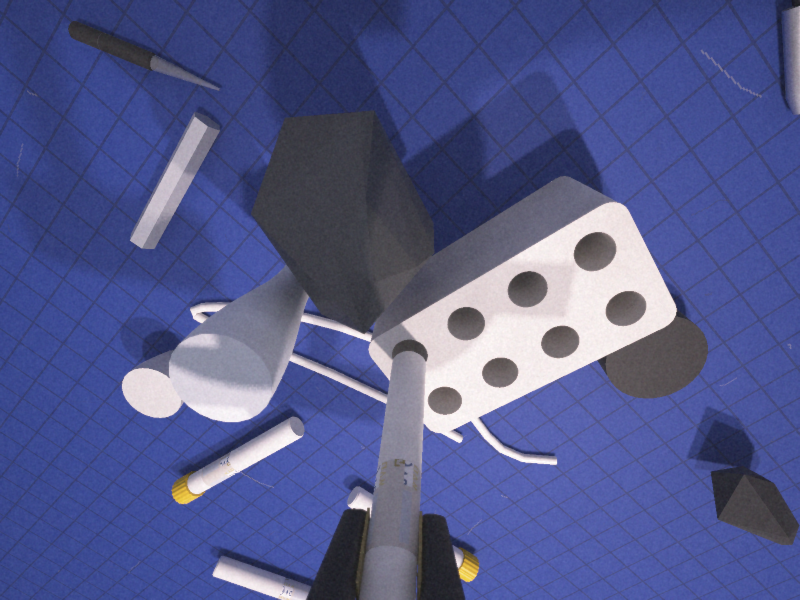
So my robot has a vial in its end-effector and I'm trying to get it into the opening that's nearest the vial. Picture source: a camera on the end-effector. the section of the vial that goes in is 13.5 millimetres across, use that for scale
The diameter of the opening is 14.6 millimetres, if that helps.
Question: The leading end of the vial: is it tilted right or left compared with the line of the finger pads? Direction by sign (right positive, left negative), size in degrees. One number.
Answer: 1
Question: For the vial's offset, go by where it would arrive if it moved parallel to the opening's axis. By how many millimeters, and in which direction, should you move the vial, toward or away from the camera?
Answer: 1 mm toward the camera
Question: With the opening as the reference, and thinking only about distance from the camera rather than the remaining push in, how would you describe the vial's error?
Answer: Further from the camera than the target
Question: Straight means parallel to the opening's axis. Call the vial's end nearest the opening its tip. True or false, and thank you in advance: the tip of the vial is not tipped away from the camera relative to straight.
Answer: True
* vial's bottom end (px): [409, 362]
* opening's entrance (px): [409, 355]
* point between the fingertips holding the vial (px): [394, 519]
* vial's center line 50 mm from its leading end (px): [399, 472]
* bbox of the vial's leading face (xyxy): [394, 351, 424, 373]
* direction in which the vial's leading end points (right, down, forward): [0.08, -0.55, 0.83]
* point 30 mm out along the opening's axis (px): [405, 401]
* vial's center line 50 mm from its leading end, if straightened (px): [401, 453]
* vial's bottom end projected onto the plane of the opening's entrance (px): [409, 358]
